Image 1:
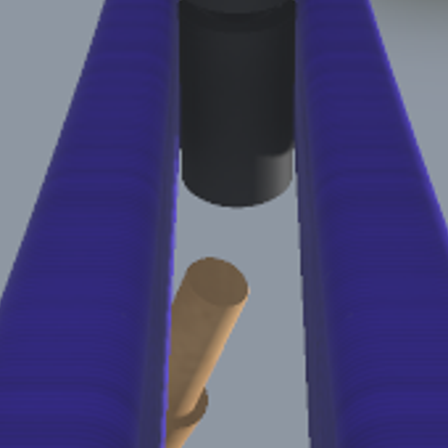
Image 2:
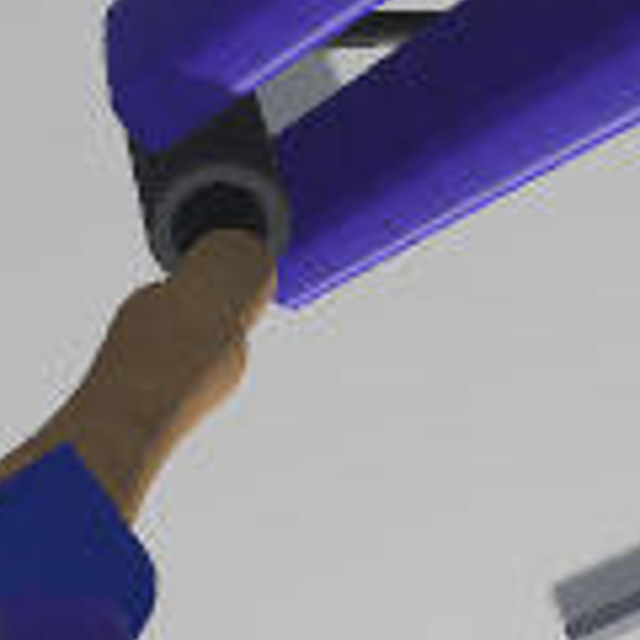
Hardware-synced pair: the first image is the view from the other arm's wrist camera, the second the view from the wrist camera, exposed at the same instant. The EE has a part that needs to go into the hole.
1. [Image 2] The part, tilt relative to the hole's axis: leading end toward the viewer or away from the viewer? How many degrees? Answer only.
Away, 14°
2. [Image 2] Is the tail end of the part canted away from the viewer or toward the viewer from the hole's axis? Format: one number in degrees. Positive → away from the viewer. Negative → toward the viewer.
-14
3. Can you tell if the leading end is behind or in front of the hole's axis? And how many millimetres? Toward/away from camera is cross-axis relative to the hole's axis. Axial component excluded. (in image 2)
In front, 1.9 mm
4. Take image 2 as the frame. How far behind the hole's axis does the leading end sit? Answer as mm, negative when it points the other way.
-1.9
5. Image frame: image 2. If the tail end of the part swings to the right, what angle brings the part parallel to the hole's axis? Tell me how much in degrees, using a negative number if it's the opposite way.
15
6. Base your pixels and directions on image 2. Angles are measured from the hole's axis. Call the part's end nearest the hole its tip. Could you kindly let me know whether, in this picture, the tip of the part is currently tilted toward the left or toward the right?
The tip is tilted toward the right.
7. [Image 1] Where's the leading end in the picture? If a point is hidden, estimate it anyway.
(218, 281)
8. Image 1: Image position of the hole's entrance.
(237, 177)
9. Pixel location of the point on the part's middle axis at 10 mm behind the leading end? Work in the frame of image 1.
(186, 350)
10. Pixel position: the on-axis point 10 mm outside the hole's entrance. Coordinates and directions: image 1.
(237, 267)
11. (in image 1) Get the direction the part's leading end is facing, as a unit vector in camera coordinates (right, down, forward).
[0.32, -0.76, -0.56]
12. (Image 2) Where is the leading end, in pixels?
(231, 274)
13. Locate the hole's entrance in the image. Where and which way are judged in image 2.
(219, 227)
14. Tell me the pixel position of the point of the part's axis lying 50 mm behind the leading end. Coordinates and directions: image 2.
(35, 540)
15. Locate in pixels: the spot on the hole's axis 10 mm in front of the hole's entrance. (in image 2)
(235, 292)
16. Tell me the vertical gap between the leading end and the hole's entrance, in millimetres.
11.0 mm
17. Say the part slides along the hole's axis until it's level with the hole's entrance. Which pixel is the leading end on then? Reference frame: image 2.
(213, 203)
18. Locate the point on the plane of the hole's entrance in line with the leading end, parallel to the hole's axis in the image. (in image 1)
(217, 182)
